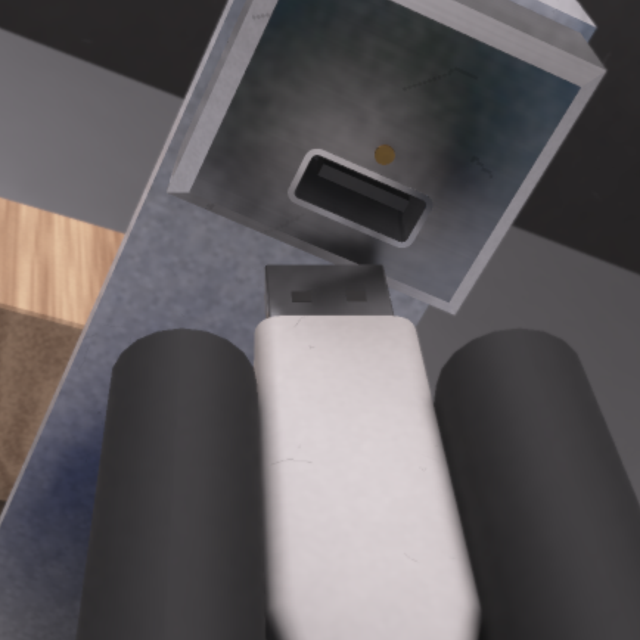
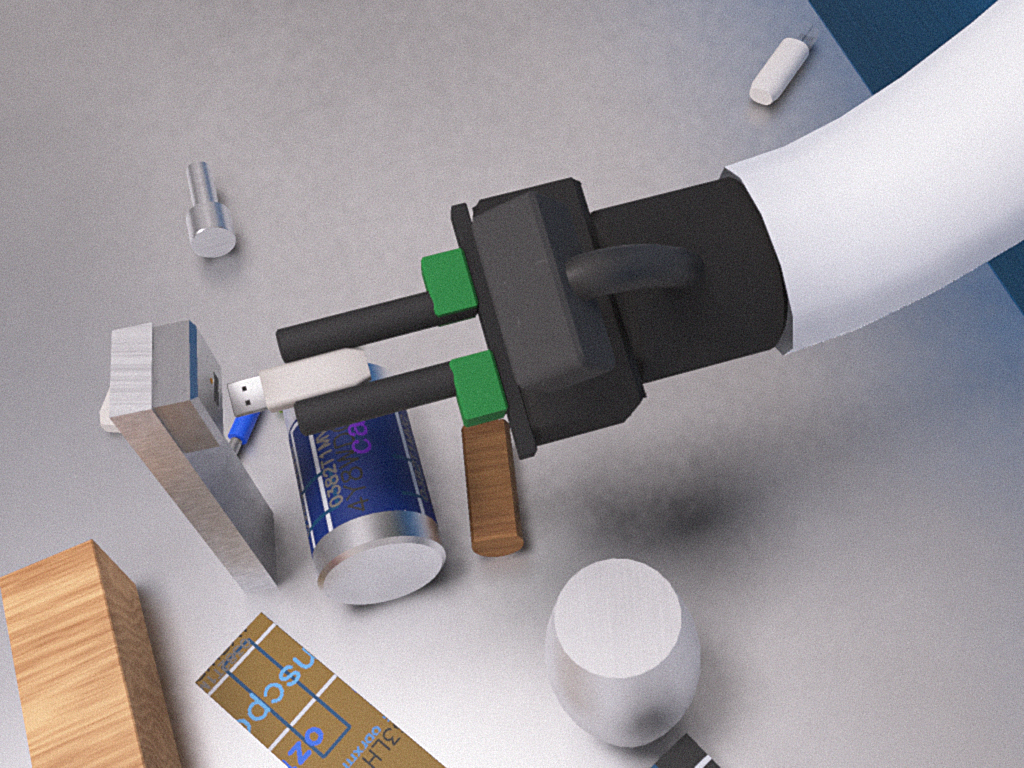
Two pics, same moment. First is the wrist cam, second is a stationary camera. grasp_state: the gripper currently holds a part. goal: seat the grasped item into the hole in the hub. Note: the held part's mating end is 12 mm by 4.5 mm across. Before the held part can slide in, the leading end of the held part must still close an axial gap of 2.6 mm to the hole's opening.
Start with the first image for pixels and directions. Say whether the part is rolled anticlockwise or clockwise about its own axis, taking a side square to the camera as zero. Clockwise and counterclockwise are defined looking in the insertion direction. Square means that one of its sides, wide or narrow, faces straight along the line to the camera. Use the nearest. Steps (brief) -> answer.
Across its leading end, its midline runs from (264, 281) to (382, 281)
Square to the camera, that would run from (265, 288) to (382, 274)
So it's rolled about 9° clockwise
Answer: clockwise

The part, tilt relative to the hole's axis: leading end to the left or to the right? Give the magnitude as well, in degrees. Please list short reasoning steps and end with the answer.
Leading end at (323, 281)
30 mm back along its center line: (351, 498)
If it were straight, that would be at (322, 467)
The difference has a component of 27.8 px to the right
At about 12.74 px/mm, that's 27.8 / 12.74 = 2.2 mm
Its tail end leans asin(2.2 / 30) = 4° that way, so its leading end points to the left
Answer: 4° left

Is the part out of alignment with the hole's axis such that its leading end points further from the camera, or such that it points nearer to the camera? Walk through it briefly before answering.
Leading end at (323, 281)
30 mm back along its center line: (351, 498)
If it were straight, that would be at (322, 467)
The difference has a component of 33.5 px further from the camera
At about 10.15 px/mm, that's 33.5 / 10.15 = 3.3 mm
Its tail end leans asin(3.3 / 30) = 6° that way, so its leading end points nearer to the camera
Answer: nearer

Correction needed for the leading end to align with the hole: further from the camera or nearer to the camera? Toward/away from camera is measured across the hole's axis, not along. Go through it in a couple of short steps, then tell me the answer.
The first image: leading end at (323, 281), hole at (360, 198)
The second image: leading end at (231, 401), hole at (216, 389)
Let g be the gap along the axis, d the offset away from the first image's camera, and s the offset to the right in the first image
s ≈ -3.9 mm
In the first image it looks 8.2 mm out along the axis: 0.42 g + 0.91 d + 0.04 s = 8.2
In the second image it looks 4.3 mm out along the axis: 0.97 g + 0.25 d + 0.04 s = 4.3
Solving: g = 2.5 mm, d = 8.0 mm
Answer: nearer

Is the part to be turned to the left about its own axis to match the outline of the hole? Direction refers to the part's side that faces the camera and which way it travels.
no

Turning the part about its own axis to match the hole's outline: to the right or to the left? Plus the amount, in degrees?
23° right

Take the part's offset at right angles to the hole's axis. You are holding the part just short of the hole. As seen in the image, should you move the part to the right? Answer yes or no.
Yes

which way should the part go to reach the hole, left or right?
right
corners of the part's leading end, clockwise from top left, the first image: (264, 263), (383, 263), (380, 299), (264, 299)
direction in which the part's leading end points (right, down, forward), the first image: [0.00, -0.53, 0.85]
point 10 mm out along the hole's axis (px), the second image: (244, 383)
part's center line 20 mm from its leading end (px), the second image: (286, 386)
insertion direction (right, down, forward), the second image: [-0.98, 0.20, 0.01]
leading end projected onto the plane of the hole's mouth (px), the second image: (224, 402)
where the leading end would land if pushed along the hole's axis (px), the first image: (323, 269)

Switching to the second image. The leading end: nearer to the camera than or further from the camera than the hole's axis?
further

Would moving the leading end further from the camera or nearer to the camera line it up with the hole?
nearer
